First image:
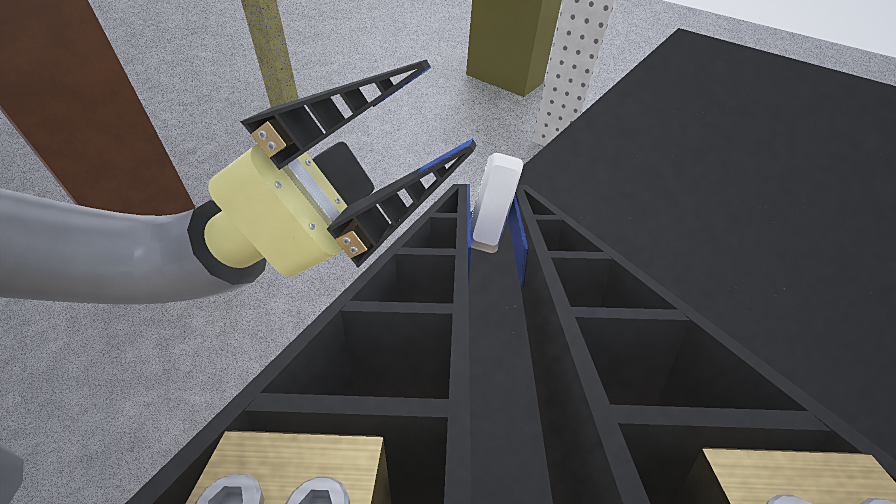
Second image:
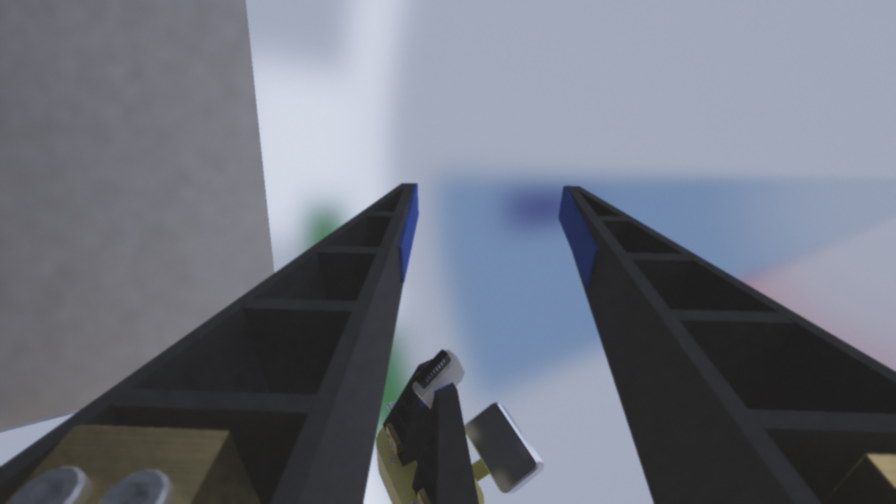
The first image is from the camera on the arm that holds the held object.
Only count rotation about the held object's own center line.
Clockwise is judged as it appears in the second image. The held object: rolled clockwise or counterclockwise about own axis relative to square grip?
Counterclockwise
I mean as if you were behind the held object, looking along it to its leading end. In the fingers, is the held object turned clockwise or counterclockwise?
Clockwise
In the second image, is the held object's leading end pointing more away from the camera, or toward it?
Toward
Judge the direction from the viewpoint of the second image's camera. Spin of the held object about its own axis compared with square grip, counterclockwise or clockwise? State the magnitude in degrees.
Counterclockwise, 14°
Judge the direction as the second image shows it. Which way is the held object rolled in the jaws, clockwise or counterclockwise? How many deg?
Counterclockwise, 14°
